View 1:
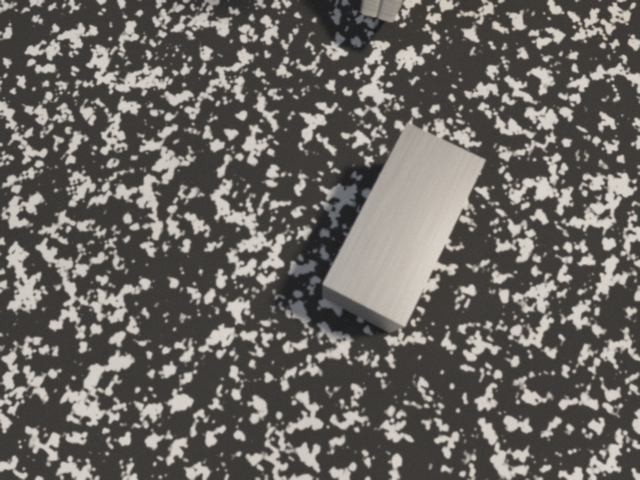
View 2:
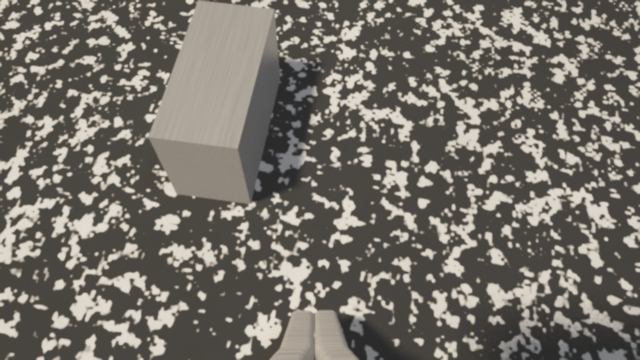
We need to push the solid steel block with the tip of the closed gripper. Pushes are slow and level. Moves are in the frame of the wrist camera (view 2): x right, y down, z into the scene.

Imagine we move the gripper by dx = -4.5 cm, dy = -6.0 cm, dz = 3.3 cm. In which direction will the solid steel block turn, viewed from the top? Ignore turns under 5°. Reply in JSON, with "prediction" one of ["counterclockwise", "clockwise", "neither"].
{"prediction": "clockwise"}

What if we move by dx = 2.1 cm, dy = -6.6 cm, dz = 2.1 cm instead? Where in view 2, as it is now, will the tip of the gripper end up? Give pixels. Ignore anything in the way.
(381, 118)

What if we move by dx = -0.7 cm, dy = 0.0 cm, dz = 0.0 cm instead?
(290, 342)
